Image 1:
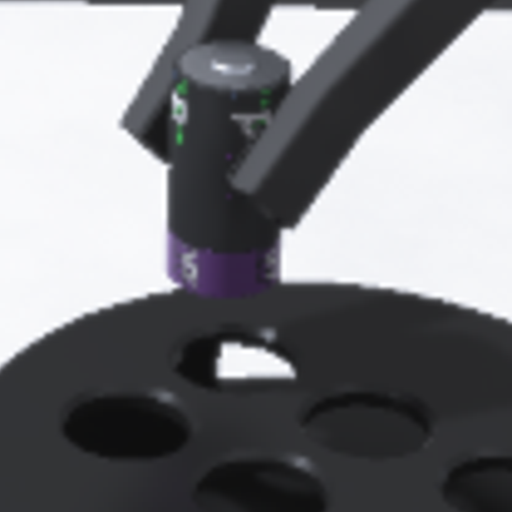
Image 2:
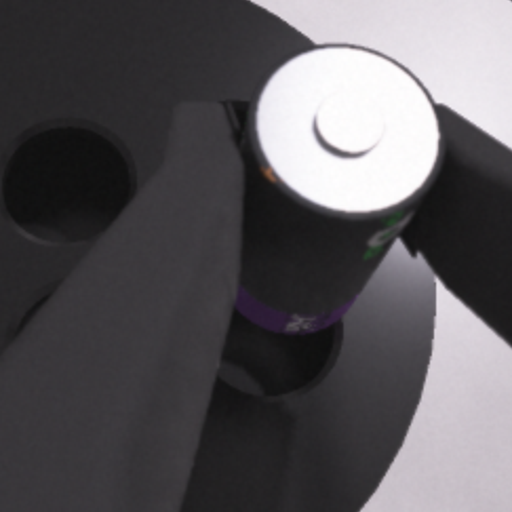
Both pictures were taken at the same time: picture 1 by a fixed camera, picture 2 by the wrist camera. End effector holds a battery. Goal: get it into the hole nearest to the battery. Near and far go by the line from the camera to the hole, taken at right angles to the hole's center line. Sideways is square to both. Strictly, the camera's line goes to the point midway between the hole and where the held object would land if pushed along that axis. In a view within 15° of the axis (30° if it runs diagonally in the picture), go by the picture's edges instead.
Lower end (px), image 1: [222, 270]
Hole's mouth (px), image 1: [236, 358]
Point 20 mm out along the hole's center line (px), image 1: [240, 280]
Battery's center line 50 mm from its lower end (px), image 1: [233, 65]
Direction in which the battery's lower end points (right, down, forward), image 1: [-0.04, 0.92, 0.39]
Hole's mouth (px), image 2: [268, 326]
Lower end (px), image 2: [291, 264]
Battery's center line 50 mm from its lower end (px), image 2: [348, 125]
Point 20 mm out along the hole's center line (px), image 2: [282, 295]
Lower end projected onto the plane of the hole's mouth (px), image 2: [273, 305]
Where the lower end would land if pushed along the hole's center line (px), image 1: [217, 362]

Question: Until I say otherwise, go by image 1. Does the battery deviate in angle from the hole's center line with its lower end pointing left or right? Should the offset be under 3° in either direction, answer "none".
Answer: none

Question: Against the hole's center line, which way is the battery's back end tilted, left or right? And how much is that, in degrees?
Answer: 0.0°

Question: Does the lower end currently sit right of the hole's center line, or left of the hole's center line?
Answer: Left

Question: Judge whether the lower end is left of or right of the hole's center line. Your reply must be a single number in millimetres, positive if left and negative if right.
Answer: 4.2

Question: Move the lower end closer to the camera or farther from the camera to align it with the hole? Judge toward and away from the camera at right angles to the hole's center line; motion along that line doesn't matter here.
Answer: Farther

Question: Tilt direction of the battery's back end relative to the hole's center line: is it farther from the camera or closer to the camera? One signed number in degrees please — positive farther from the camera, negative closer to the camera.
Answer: 0.0

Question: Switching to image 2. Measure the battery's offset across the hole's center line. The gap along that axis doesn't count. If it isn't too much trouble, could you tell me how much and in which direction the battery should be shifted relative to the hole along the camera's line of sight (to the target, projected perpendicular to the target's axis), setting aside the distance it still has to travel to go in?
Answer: 4.7 mm toward the camera
